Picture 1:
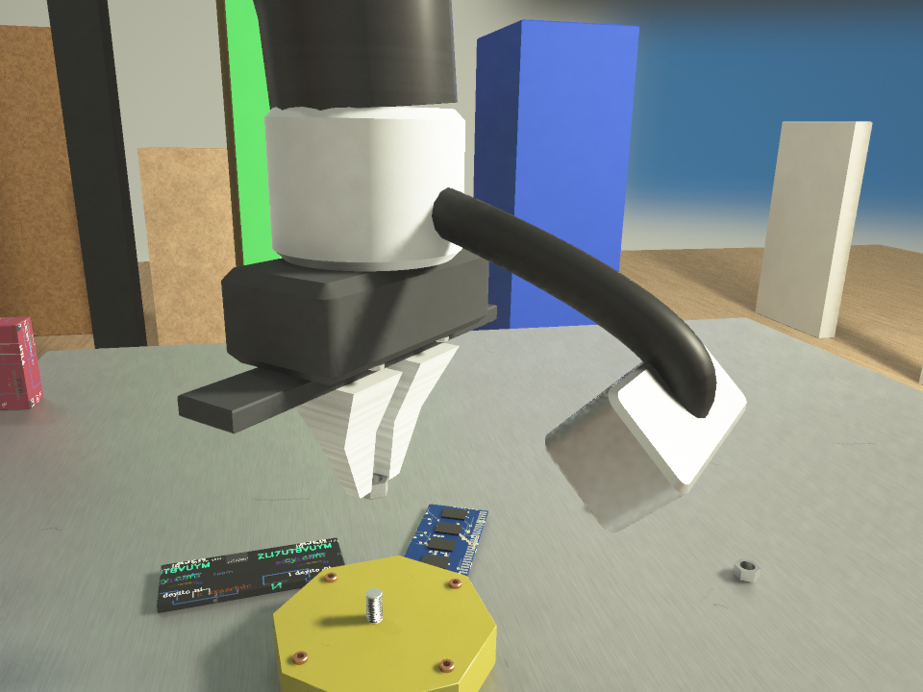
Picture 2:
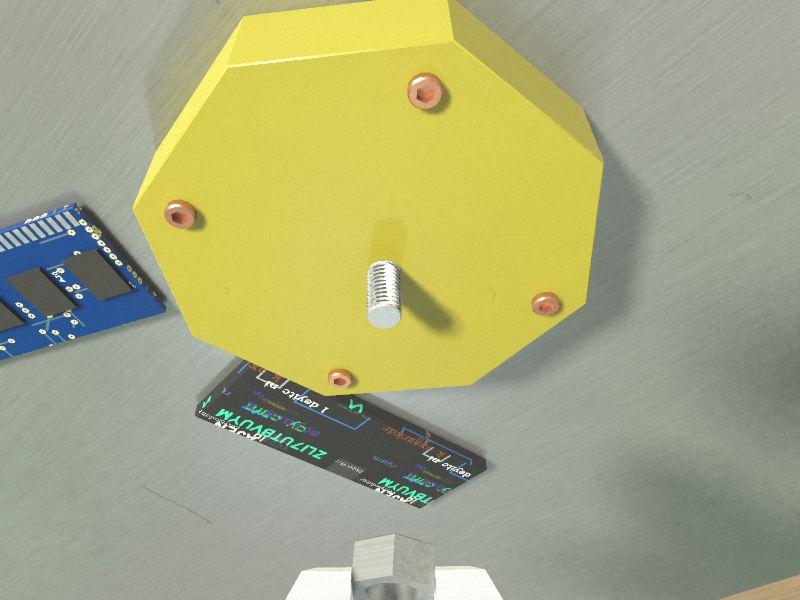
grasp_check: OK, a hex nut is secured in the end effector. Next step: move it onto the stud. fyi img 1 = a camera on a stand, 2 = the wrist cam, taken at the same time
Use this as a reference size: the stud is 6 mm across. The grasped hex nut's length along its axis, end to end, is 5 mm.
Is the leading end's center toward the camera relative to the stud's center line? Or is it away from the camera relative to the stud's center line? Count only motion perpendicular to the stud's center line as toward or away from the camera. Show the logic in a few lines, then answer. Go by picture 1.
Picture 1: leading end at [372, 493], stud at [374, 592]
Picture 2: leading end at [395, 550], stud at [384, 317]
Let g be the gap along the axis, d the offset away from picture 1's camera, and s the offset to the right in picture 1
s ≈ 0.2 mm
In picture 1 it looks 32.0 mm out along the axis: 0.81 g + 0.59 d = 32.0
In picture 2 it looks 1.3 mm across the axis (right is positive): -0.77 d - 0.64 s = 1.3
Solving: g = 40.9 mm, d = -1.9 mm
Final answer: toward
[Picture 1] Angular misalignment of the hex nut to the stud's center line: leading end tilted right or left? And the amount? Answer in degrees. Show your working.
Leading end at [372, 493]
10 mm back along its center line: [372, 465]
If it were straight, that would be at [372, 466]
The difference has a component of 0.3 px right
At about 3.01 px/mm, that's 0.3 / 3.01 = 0.1 mm
Its tail end leans asin(0.1 / 10) = 1° that way, so its leading end points left
Final answer: left, 1°
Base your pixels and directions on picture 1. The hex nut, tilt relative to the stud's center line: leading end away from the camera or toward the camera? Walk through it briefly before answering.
If it were straight, the hex nut would be seen about 61° from end-on
It's seen about 66° from end-on
Its tail end leans 66 - 61 = 5° away from the camera, so its leading end points toward the camera
Final answer: toward
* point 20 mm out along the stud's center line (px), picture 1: [373, 543]
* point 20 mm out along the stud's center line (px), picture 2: [384, 417]
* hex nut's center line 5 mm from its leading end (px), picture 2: [392, 592]
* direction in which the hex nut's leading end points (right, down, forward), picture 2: [0.06, -0.74, 0.67]
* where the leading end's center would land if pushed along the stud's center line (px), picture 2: [391, 311]
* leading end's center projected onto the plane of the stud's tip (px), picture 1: [374, 596]
